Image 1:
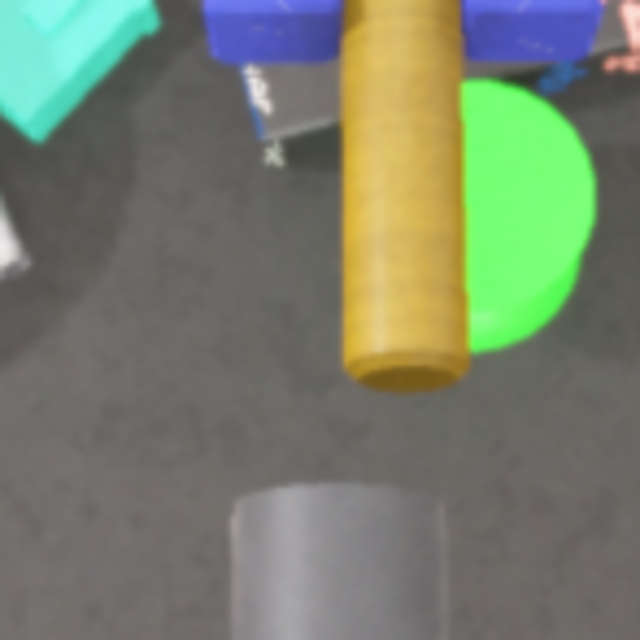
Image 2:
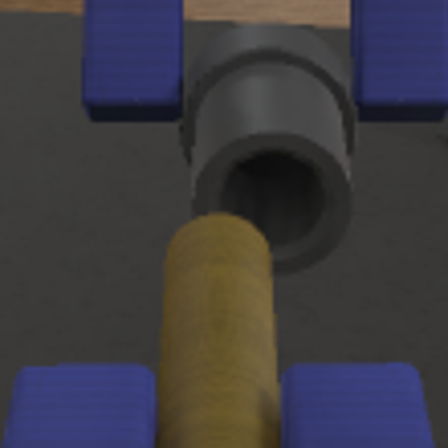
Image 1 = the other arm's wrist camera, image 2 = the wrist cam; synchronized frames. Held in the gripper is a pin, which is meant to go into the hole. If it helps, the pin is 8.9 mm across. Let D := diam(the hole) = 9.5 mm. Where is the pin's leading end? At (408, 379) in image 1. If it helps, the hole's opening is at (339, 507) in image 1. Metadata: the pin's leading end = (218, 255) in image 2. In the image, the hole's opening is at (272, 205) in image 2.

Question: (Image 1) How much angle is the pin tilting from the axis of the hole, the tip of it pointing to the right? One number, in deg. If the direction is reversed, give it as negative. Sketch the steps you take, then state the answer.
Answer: Tip at (408, 379)
20 mm back along its center line: (403, 115)
If it were straight, that would be at (405, 116)
The difference has a component of 2.0 px to the left
At about 13.72 px/mm, that's 2.0 / 13.72 = 0.1 mm
Its rear end leans asin(0.1 / 20) = 0° that way
Final answer: 0
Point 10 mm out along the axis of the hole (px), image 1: (339, 368)
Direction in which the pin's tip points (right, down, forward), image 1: [0.01, 0.97, -0.24]
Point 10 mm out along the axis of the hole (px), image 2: (275, 258)
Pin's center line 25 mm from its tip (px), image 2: (218, 419)
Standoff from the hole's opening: 9.2 mm
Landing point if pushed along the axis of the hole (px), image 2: (218, 207)
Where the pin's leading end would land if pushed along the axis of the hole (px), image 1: (409, 507)
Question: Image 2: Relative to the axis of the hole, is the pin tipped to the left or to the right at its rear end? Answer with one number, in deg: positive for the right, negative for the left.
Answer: 0
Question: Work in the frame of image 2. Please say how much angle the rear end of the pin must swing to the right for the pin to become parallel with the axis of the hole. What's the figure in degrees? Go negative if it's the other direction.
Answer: 0
